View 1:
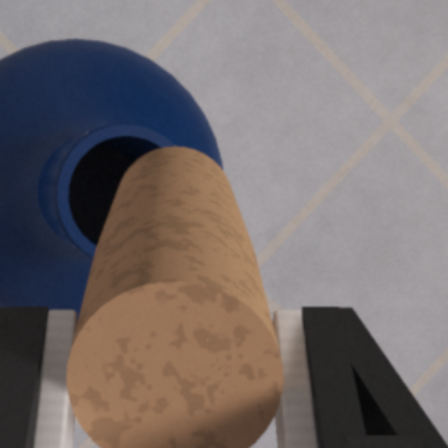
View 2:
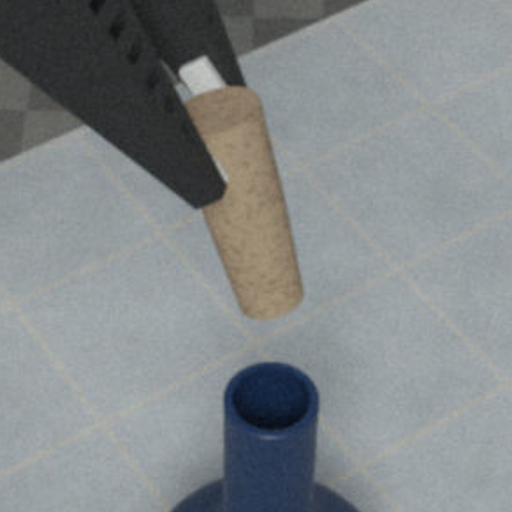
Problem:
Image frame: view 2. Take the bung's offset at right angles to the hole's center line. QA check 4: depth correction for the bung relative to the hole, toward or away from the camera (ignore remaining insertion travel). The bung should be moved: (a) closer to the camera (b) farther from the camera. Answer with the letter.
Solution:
b
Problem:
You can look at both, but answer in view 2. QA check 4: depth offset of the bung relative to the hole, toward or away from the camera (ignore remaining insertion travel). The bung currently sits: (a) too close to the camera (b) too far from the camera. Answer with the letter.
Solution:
a
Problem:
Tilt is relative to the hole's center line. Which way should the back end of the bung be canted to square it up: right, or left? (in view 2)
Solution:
It should be canted right.
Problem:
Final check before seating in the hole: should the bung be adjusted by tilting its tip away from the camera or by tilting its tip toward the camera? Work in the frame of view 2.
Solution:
It should be adjusted by tilting its tip 12.8° away from the camera.
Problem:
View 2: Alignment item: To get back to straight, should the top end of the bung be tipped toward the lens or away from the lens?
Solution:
The top end should be tipped 12.8° toward the lens.
